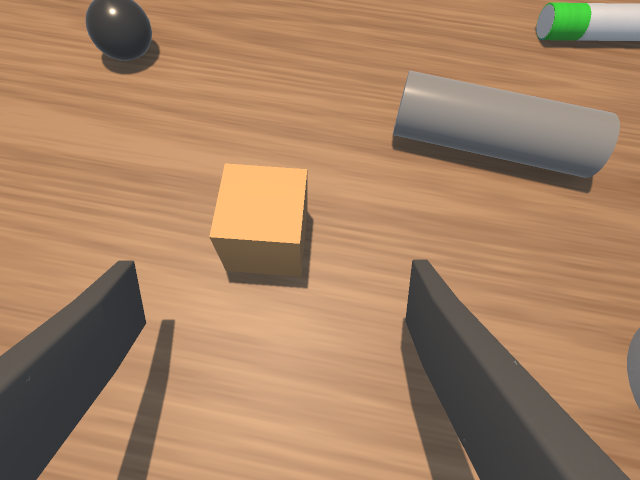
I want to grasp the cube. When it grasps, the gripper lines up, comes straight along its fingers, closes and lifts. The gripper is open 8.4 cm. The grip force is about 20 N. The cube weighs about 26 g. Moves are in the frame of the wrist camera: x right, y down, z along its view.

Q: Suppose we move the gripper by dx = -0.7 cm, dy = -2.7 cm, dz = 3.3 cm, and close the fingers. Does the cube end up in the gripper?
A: Yes

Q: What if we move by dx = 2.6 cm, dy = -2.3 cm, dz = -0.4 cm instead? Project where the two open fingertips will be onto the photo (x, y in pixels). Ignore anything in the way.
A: (220, 219) and (494, 219)

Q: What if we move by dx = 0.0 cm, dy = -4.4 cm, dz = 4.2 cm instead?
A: (185, 172) and (386, 173)

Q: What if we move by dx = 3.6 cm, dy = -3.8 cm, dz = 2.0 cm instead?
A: (266, 180) and (495, 181)
